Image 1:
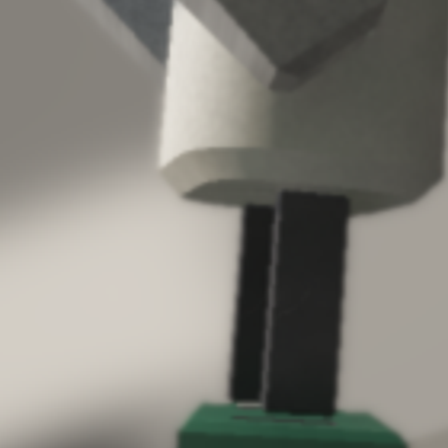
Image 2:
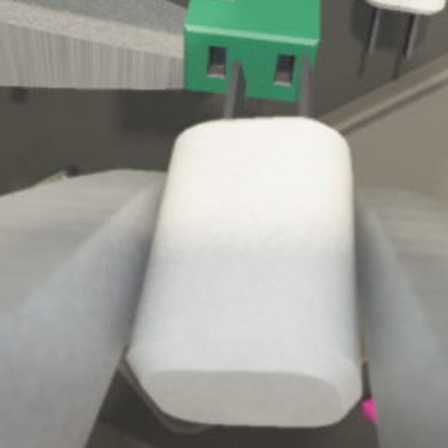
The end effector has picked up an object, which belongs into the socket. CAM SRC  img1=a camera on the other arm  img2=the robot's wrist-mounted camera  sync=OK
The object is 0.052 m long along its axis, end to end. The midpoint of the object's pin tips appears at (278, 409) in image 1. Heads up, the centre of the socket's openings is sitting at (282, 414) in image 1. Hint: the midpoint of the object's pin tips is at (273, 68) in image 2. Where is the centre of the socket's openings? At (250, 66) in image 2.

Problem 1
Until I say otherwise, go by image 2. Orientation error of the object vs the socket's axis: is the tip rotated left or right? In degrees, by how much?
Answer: 0°
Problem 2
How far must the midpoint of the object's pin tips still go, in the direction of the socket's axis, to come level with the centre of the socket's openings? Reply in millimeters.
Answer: 0.2 mm
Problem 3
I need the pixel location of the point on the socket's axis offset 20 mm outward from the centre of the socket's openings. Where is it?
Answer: (238, 158)
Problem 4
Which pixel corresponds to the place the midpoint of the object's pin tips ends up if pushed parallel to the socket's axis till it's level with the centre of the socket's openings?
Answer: (273, 68)
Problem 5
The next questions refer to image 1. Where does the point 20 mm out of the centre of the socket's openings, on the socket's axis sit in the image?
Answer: (296, 183)
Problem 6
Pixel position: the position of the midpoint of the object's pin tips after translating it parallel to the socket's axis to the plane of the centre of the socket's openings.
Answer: (277, 411)
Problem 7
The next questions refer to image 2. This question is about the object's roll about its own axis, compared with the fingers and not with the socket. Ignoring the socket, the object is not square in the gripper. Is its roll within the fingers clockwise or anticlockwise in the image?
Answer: Anticlockwise
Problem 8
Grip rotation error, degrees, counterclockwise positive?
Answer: +10°
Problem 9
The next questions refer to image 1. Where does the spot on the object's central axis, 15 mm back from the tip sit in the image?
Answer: (290, 241)
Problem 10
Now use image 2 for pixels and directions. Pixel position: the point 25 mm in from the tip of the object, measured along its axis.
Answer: (262, 190)
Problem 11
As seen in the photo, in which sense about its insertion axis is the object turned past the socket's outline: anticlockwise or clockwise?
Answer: anticlockwise
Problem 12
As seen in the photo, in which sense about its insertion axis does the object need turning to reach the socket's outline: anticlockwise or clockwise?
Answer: clockwise
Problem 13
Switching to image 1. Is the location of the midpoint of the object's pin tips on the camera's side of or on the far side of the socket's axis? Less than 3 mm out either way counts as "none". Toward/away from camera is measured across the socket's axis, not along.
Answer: far side
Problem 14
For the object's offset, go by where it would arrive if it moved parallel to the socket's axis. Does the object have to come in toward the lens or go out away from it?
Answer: in
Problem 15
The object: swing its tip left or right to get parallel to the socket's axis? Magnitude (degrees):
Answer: 1° right
